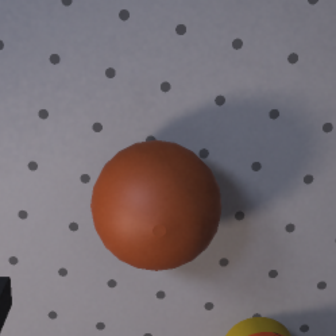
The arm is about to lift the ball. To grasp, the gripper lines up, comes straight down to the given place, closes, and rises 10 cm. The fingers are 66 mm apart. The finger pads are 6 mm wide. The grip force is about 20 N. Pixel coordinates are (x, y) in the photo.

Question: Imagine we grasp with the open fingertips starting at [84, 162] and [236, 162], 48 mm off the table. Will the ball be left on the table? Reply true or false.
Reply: true
